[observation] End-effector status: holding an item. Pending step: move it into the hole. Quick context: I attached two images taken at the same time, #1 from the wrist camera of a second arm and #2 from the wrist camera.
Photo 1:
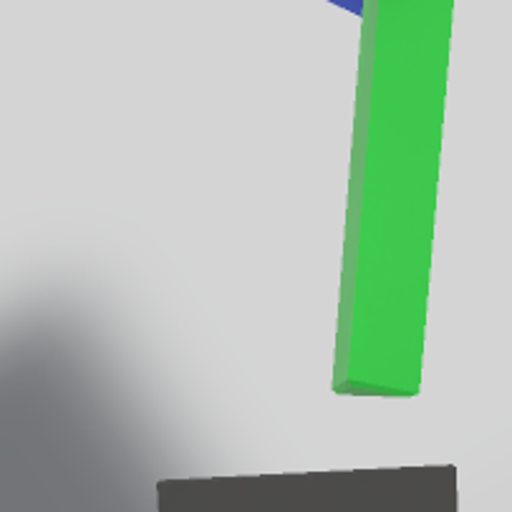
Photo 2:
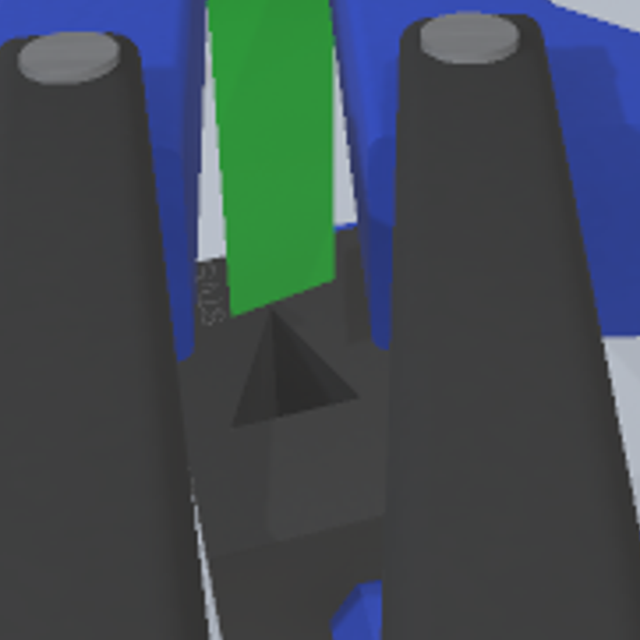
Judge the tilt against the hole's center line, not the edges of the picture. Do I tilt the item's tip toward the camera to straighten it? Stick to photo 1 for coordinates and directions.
Yes.

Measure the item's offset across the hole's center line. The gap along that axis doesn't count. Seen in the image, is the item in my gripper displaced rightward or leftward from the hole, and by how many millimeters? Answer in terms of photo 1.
Rightward, 5.9 mm

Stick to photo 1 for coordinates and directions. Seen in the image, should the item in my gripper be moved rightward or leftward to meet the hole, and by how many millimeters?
Leftward, 5.9 mm

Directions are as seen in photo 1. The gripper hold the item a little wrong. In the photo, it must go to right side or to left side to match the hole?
Left side

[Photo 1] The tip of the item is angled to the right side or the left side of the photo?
It is angled to the left side.
